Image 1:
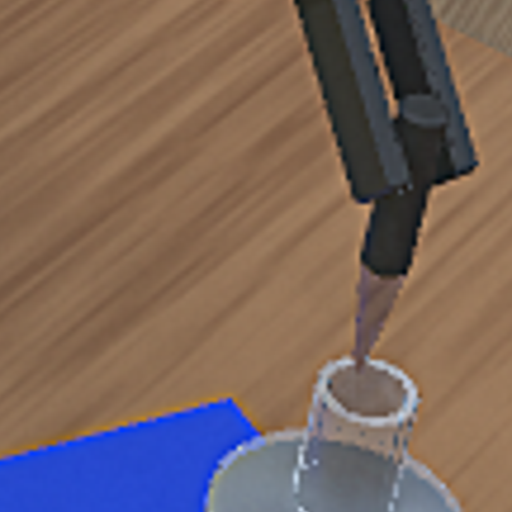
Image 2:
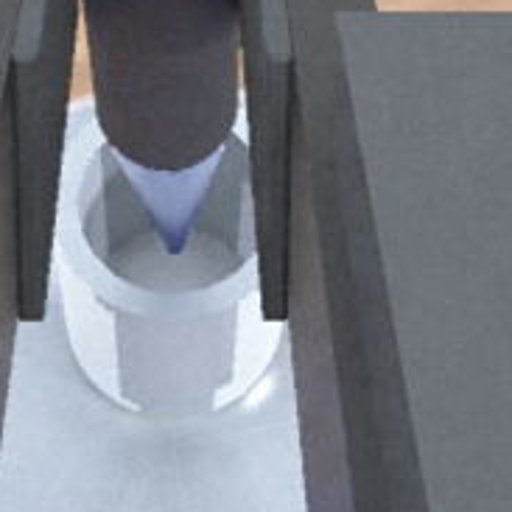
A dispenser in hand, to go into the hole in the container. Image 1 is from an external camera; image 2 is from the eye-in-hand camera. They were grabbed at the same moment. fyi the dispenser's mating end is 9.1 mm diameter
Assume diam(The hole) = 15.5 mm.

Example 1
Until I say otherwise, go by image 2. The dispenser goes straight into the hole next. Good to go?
Not yet. Shift the dispenser 4.3 mm away from the camera. Then guide it straight in.
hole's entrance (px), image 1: (367, 391)
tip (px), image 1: (357, 369)
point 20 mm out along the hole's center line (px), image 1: (387, 310)
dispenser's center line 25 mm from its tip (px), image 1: (383, 267)
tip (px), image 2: (174, 244)
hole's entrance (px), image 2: (173, 201)
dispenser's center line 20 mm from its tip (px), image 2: (169, 142)
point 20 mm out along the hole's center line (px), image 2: (173, 97)
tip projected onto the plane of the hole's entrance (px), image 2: (174, 252)
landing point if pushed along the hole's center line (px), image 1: (355, 377)
